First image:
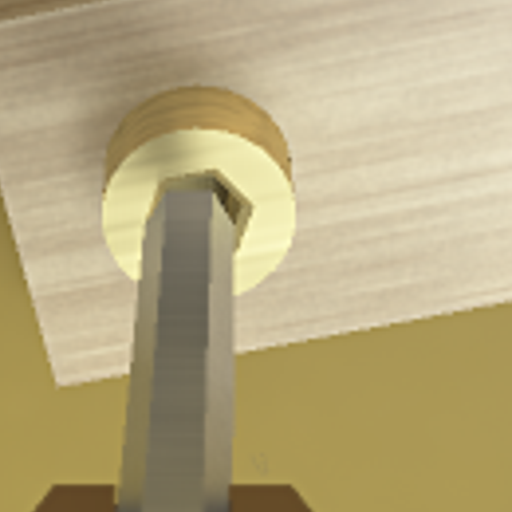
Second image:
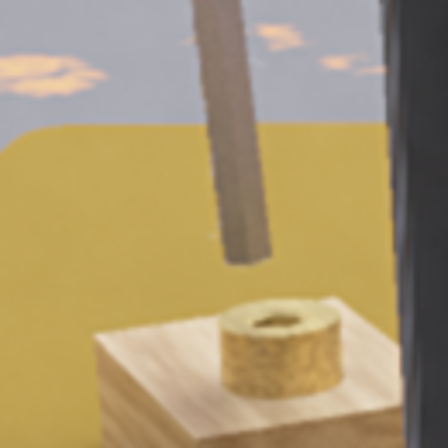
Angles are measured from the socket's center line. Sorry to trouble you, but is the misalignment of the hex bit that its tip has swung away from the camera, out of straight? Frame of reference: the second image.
Yes

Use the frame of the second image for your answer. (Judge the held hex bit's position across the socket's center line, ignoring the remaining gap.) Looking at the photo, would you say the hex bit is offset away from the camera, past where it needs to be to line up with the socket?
No

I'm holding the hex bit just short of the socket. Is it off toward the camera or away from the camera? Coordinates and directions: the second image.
It's off toward the camera.

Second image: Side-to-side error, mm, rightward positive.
-3.7 mm

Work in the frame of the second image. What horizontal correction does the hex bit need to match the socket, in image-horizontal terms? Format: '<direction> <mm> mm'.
right 3.7 mm

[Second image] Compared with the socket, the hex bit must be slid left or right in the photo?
Right

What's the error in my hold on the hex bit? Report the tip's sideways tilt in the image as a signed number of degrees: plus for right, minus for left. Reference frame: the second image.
3.3°

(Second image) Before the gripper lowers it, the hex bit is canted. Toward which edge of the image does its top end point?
Left

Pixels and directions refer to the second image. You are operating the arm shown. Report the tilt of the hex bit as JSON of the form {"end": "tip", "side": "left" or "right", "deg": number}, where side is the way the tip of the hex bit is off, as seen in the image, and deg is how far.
{"end": "tip", "side": "right", "deg": 3.3}
